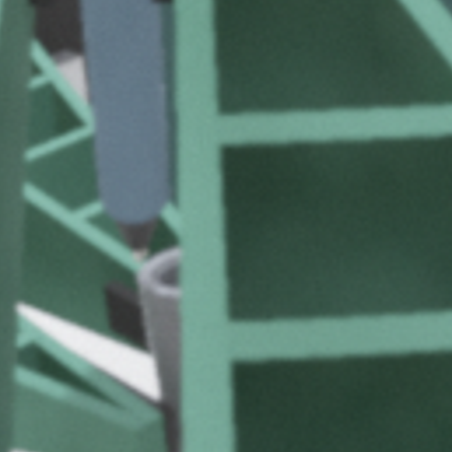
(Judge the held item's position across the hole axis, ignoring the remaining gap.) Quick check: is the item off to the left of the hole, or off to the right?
It's off to the left.

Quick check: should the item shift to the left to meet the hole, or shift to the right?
It should shift to the right.

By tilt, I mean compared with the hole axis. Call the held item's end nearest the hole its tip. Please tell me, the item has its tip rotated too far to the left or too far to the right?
Too far to the left.

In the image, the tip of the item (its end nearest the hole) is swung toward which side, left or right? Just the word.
left

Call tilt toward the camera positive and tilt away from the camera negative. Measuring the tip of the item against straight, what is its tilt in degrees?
-25°

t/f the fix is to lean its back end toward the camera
false

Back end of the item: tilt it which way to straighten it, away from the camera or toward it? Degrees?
Away from the camera, 25°
